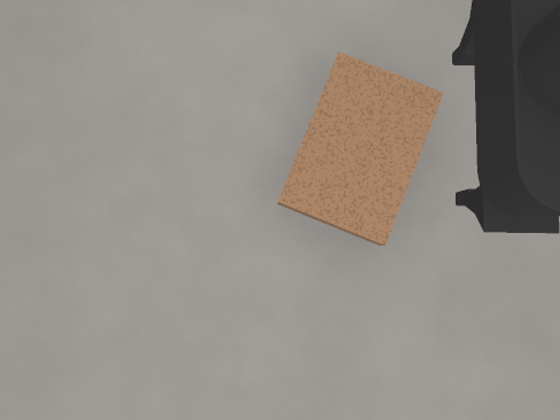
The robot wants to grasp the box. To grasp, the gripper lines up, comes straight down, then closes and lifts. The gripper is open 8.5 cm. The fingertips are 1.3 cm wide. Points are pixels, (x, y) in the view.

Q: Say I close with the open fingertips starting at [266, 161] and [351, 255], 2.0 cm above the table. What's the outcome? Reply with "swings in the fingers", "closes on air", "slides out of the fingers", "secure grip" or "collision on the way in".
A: slides out of the fingers
